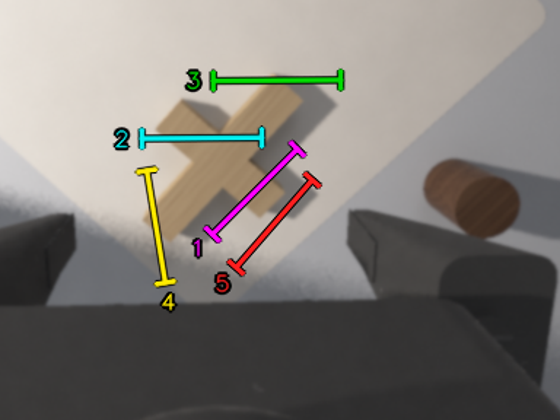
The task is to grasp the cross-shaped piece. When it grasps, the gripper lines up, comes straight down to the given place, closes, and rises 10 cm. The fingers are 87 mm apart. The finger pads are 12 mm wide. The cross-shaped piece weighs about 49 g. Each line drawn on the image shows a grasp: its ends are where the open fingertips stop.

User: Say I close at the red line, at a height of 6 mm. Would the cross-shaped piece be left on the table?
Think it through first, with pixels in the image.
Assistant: Open fingertips: (236, 267) and (312, 179)
Way in: clear.
Between the pads: nothing. They close 7 mm to the side of it.
Answer: Yes.
